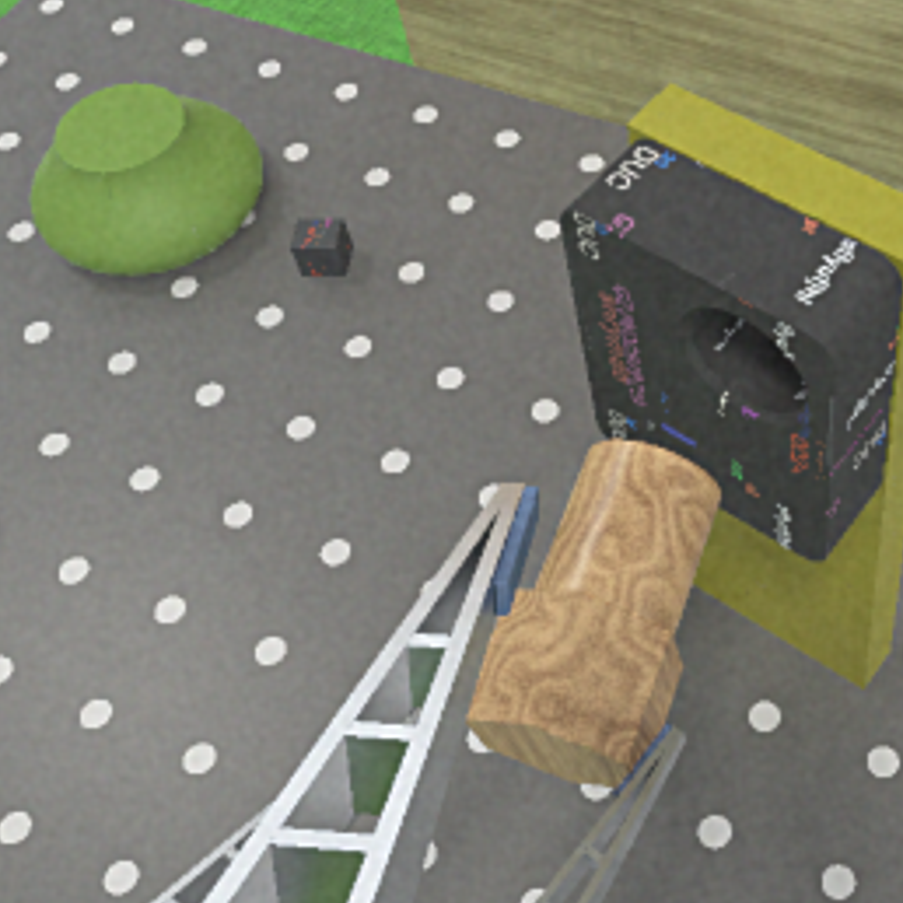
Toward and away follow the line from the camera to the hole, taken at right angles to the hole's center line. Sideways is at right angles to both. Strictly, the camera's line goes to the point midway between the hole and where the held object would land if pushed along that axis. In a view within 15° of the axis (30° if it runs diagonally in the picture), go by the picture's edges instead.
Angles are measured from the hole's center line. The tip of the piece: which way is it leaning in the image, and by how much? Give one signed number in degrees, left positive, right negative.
19°
